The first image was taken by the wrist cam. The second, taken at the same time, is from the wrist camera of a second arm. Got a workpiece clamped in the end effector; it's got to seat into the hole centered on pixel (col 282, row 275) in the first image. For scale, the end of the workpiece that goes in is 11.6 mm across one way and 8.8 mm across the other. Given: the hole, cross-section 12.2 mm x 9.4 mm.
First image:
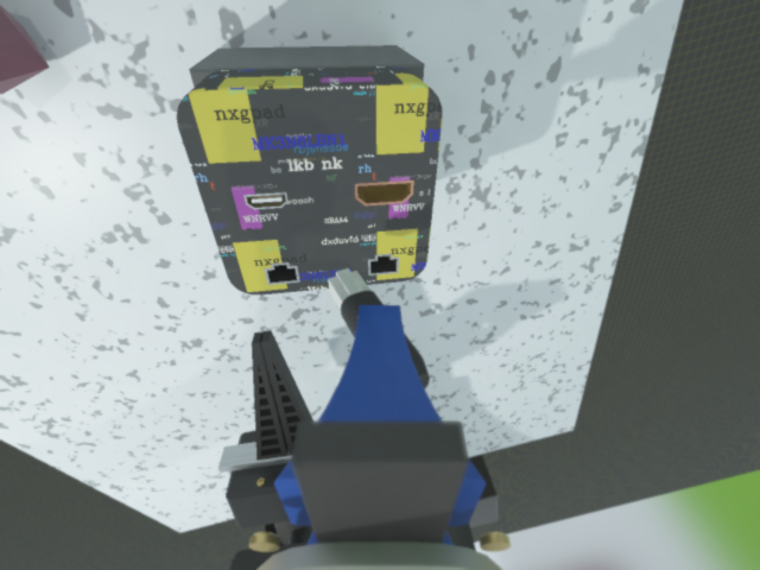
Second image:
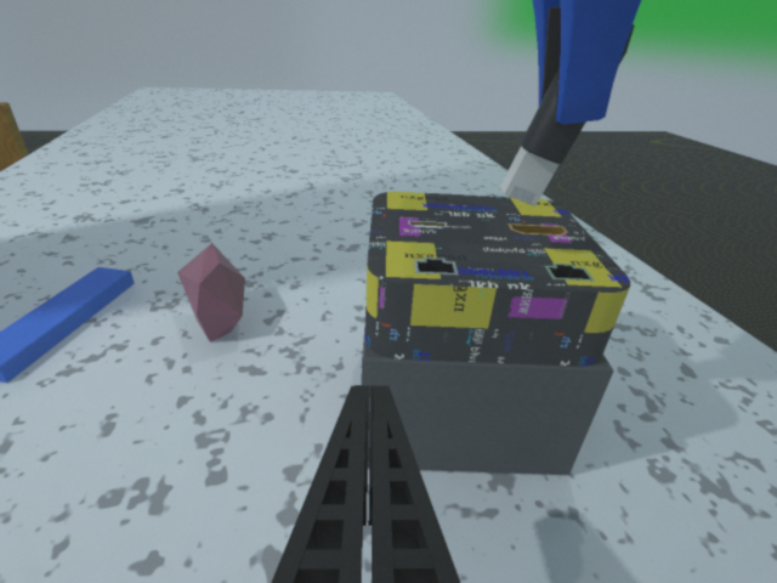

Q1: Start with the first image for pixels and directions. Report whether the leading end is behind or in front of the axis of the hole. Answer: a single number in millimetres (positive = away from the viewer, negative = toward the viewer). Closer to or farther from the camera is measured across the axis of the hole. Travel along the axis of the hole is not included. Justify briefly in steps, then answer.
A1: The first image: leading end at (342, 280), hole at (282, 275)
The second image: leading end at (516, 197), hole at (435, 267)
Let g be the gap along the axis, d the offset away from the first image's camera, and s the offset to the right in the first image
s ≈ 24.6 mm
In the first image it looks 0.1 mm out along the axis: 0.61 g + 0.79 d - 0.1 s = 0.1
In the second image it looks 26.4 mm out along the axis: 0.88 g - 0.47 d + 0.02 s = 26.4
Solving: g = 22.1 mm, d = -13.8 mm
So: -13.8

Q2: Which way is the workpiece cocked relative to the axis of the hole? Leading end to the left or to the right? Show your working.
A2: Leading end at (342, 280)
10 mm back along its center line: (352, 296)
If it were straight, that would be at (344, 297)
The difference has a component of 8.1 px to the right
At about 2.71 px/mm, that's 8.1 / 2.71 = 3.0 mm
Its back end leans asin(3.0 / 10) = 17° that way, so its leading end points to the left
So: Left
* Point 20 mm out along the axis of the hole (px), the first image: (279, 305)
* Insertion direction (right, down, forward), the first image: [-0.15, -0.63, 0.76]
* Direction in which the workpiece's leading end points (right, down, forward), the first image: [-0.44, -0.57, 0.69]
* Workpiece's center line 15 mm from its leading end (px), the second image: (540, 154)
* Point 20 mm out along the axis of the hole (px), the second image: (442, 211)
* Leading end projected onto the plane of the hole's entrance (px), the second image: (504, 255)
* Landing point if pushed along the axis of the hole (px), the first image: (339, 249)

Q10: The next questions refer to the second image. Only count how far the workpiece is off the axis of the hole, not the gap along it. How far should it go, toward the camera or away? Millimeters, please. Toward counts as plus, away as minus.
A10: +16.9 mm

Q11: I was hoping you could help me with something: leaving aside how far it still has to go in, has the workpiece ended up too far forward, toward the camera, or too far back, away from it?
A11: back
